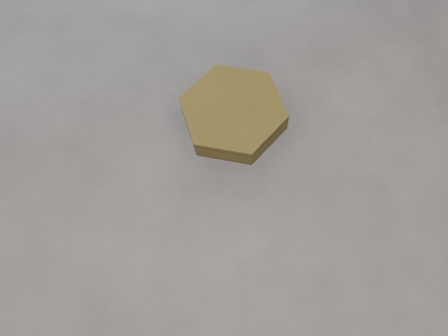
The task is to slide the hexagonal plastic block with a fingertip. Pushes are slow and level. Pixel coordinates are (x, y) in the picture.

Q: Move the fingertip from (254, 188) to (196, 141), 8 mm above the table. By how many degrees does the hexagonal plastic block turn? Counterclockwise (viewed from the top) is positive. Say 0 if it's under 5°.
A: -32
